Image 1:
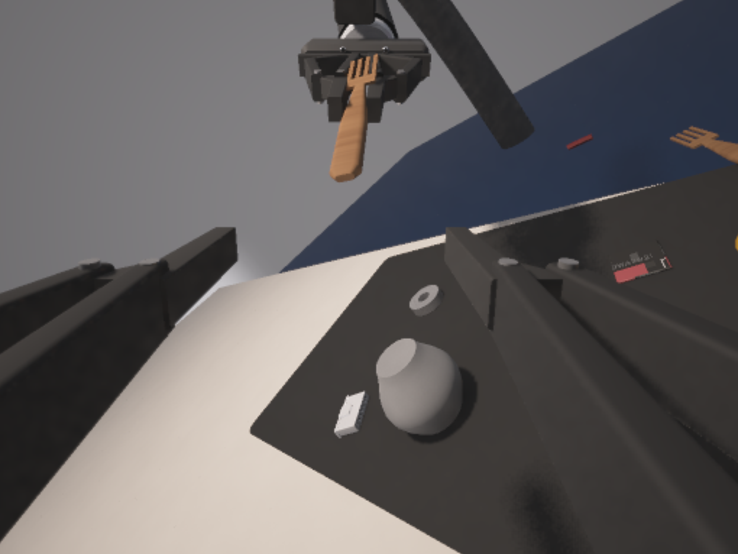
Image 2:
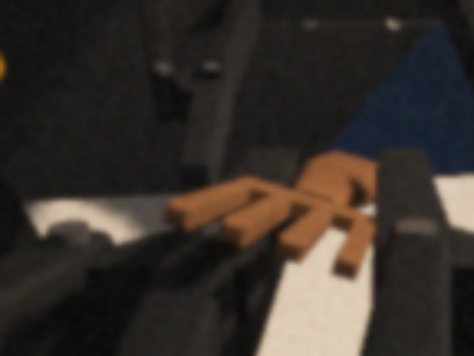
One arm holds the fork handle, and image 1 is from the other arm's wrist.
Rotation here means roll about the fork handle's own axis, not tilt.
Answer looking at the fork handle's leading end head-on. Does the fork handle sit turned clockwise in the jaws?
No
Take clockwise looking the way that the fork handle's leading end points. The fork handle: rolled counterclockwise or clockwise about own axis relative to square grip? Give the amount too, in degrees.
Clockwise, 16.9°
